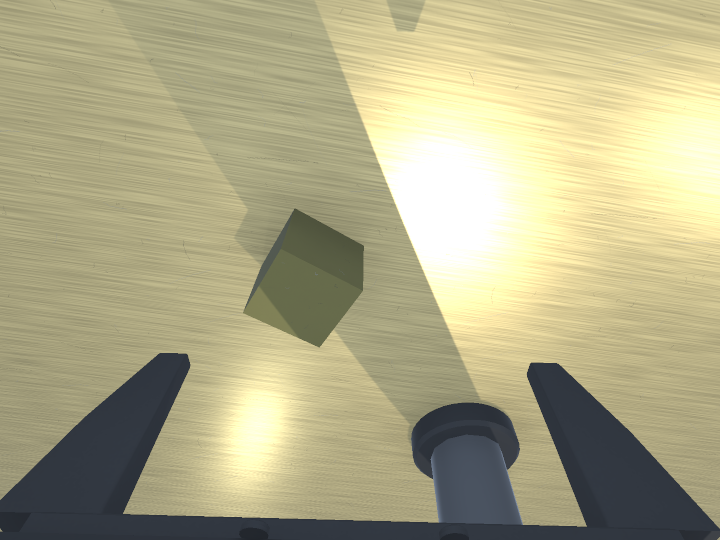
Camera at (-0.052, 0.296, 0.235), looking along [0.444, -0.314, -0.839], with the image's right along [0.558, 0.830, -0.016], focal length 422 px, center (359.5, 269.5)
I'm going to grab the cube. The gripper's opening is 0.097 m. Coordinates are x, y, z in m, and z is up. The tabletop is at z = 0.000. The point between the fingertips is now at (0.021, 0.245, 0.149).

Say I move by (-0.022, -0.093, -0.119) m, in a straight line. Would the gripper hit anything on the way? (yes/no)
yes

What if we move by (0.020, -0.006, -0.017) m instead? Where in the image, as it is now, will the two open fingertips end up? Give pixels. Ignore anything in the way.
(237, 364) and (518, 371)

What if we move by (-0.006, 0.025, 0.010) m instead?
(228, 334) and (629, 344)

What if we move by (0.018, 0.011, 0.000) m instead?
(259, 382) and (586, 391)

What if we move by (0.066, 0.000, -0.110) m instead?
(342, 291) and (511, 295)

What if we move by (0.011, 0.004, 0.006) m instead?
(219, 392) and (561, 401)

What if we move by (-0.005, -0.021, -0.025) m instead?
(162, 321) and (442, 328)

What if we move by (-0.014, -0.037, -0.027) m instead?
(114, 321) and (389, 328)

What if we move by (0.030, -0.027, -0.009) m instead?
(207, 422) and (479, 430)
